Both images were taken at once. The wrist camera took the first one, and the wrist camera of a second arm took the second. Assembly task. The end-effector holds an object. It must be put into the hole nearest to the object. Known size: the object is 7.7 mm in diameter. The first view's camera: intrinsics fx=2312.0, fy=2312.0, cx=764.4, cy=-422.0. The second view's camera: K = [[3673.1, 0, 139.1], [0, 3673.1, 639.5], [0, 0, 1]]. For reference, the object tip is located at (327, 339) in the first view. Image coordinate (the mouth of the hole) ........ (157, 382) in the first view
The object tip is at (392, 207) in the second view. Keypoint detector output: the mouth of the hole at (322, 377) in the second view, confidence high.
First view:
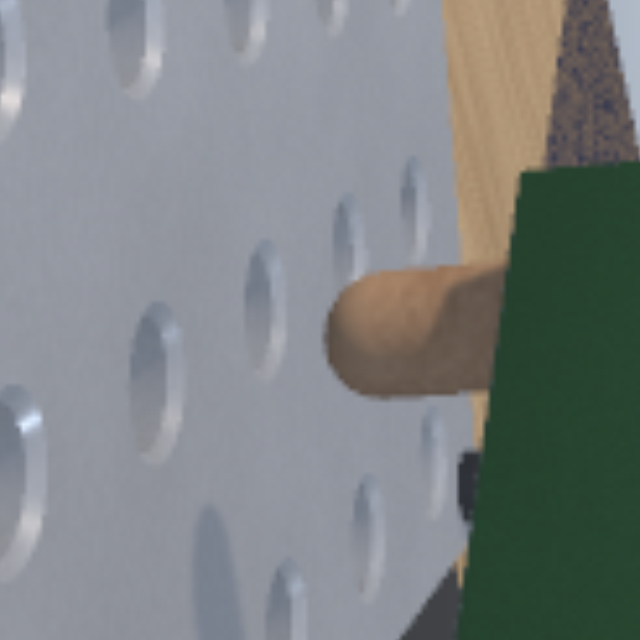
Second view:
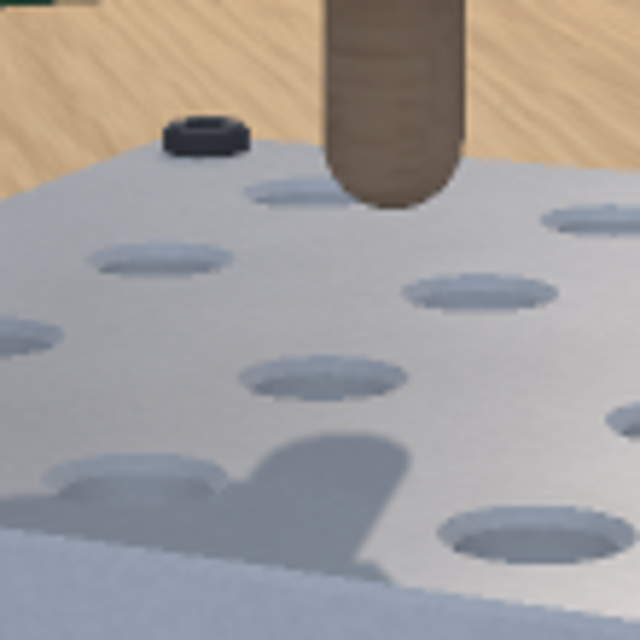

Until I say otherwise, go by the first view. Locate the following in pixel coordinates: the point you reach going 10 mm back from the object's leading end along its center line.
(484, 327)
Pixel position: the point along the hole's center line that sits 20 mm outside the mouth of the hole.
(478, 358)
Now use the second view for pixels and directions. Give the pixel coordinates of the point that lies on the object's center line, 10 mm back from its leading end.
(393, 23)
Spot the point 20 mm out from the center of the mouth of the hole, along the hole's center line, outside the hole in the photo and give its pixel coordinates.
(322, 15)
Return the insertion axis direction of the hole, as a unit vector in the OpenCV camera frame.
[0.02, 0.95, 0.32]
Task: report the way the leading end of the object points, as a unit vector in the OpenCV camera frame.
[0.02, 0.95, 0.32]
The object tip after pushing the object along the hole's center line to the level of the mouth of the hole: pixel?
(392, 380)
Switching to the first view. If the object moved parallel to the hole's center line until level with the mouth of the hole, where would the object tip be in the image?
(177, 350)
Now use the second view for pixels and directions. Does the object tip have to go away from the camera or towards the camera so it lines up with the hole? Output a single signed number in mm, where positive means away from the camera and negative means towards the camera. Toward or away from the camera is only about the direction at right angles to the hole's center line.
0.6
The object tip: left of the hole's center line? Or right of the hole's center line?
Right
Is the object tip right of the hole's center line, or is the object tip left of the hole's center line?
Right
